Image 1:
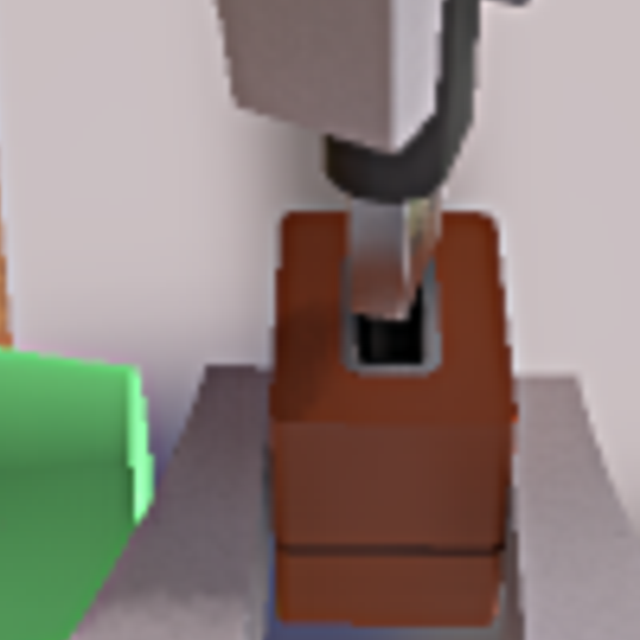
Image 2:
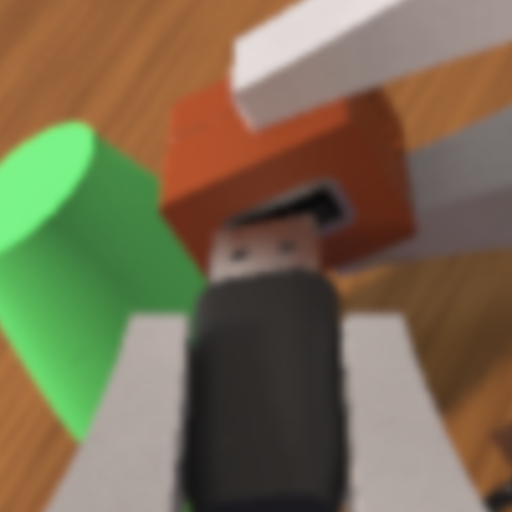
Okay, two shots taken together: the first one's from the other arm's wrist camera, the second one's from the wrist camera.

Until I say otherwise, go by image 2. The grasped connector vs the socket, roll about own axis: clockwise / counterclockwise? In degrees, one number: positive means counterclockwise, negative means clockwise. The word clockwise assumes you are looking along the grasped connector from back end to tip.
-17

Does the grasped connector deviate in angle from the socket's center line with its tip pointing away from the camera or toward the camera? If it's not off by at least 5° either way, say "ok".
ok

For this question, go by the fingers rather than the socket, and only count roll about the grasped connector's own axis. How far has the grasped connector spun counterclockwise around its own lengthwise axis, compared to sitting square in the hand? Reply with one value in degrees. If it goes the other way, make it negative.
12

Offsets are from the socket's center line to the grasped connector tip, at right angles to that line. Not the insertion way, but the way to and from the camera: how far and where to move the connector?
0.8 mm closer to the camera

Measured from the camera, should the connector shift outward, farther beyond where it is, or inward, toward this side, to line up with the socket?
Inward

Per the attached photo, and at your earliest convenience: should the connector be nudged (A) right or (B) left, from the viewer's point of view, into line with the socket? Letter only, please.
A
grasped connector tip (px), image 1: (395, 271)
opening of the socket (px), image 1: (390, 310)
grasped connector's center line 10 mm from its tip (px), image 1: (398, 167)
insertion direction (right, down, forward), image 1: [0.01, 0.76, 0.65]
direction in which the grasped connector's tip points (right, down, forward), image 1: [0.01, 0.76, 0.65]
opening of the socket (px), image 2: (288, 221)
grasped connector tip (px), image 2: (267, 236)
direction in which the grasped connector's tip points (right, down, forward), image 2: [0.04, -0.64, 0.77]
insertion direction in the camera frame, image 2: [0.04, -0.64, 0.77]
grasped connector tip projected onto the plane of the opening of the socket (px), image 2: (267, 227)
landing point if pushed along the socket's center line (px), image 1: (395, 289)

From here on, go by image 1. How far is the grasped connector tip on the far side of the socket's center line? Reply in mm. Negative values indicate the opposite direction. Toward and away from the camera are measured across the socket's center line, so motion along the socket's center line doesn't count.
2.5

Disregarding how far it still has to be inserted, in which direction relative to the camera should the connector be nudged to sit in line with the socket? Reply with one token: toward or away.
toward
